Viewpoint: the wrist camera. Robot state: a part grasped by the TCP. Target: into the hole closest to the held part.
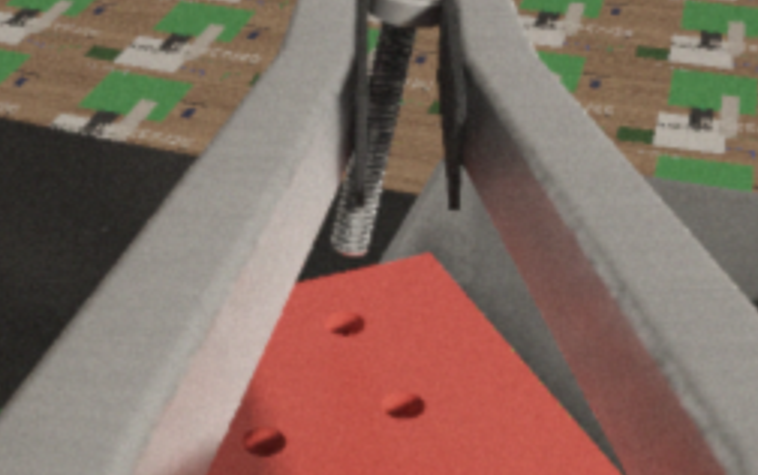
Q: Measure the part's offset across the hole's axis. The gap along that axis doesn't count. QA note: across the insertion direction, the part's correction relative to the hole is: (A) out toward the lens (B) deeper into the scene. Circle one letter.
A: A

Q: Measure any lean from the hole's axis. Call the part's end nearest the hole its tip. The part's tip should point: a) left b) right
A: b

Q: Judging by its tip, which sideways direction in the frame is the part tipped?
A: Left

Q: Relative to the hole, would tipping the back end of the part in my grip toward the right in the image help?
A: No

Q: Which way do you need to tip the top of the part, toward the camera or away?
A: toward

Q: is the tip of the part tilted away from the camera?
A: no
